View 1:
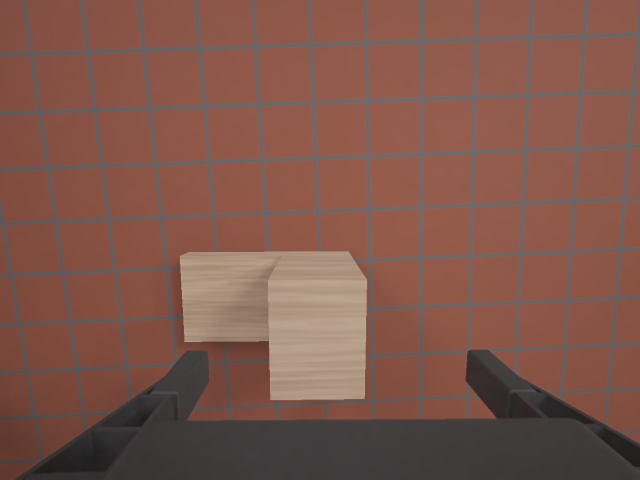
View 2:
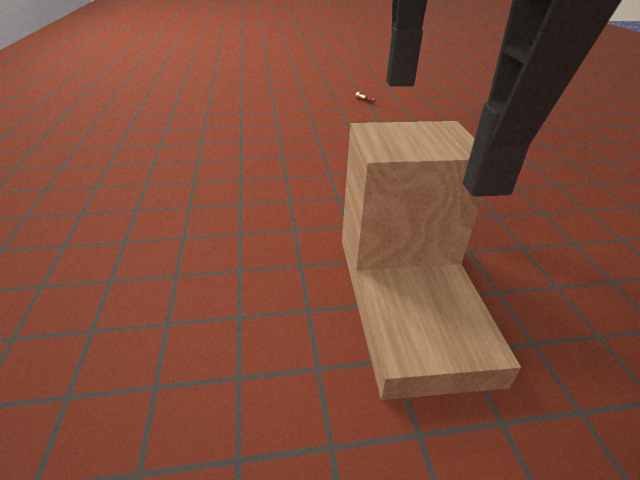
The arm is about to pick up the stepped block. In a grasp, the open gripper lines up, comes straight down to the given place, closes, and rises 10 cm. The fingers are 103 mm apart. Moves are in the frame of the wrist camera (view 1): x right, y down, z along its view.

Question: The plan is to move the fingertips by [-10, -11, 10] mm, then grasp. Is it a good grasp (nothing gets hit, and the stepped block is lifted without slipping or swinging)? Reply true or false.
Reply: true

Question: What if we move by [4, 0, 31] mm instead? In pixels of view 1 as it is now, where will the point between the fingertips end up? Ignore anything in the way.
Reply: [343, 341]

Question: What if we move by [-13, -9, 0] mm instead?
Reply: [307, 344]

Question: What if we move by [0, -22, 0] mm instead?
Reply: [337, 311]

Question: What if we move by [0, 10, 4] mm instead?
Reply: [339, 387]
